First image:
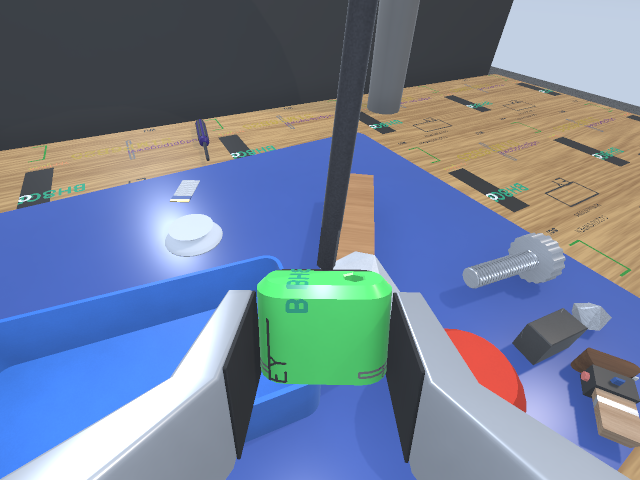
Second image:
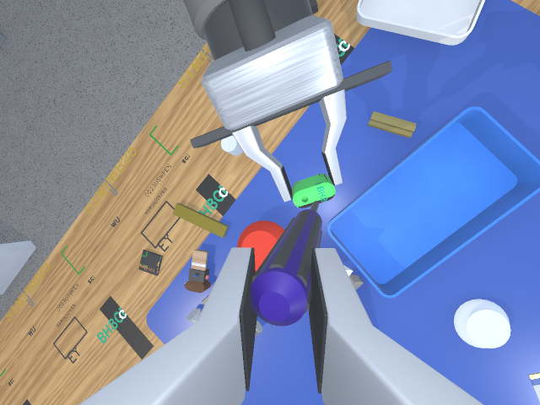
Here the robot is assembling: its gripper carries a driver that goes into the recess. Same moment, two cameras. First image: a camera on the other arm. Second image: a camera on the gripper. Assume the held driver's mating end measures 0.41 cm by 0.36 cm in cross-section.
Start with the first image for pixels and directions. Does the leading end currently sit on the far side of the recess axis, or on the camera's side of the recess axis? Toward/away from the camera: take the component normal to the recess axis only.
far side
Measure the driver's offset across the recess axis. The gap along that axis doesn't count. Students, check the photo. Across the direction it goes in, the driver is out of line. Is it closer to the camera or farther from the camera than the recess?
Farther
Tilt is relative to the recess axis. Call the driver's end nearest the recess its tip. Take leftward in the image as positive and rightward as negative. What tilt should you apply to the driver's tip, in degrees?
-7°
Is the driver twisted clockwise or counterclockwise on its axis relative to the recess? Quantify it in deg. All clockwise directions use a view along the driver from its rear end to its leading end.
19 degrees clockwise
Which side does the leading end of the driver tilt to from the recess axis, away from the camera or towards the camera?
away
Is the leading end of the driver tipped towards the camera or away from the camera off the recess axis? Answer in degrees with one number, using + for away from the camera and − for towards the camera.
16
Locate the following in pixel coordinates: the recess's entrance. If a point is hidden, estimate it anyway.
(354, 277)
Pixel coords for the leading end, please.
(325, 266)
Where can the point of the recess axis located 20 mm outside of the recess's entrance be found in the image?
(357, 177)
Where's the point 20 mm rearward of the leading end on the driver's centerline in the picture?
(338, 179)
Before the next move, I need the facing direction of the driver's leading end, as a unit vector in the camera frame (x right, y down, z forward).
[-0.10, 0.85, 0.52]
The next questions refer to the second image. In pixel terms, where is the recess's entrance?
(305, 199)
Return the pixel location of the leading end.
(316, 203)
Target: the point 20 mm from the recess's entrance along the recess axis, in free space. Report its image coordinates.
(307, 213)
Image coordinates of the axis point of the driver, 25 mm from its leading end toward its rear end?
(312, 211)
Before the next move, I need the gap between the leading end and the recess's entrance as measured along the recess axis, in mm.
0.6
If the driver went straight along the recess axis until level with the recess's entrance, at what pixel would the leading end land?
(315, 203)
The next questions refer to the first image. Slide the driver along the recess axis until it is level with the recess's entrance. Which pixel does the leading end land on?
(325, 268)
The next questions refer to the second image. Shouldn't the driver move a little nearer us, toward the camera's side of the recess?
Yes
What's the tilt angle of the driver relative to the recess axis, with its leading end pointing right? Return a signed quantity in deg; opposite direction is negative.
7
